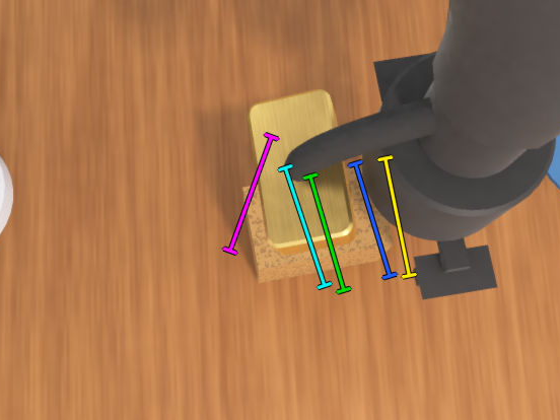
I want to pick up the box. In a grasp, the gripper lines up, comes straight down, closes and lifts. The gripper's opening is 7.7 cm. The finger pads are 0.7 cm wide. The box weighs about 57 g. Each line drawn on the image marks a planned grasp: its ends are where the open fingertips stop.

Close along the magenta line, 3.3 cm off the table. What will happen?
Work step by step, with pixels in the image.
Open fingertips: [230, 250] and [271, 136]
Way in: clear.
The fingers overlap it by 2.5 cm from their tips.
They meet a corner or a slope.
That's too steep for friction to hold.
Answer: It slips out as the fingers close.
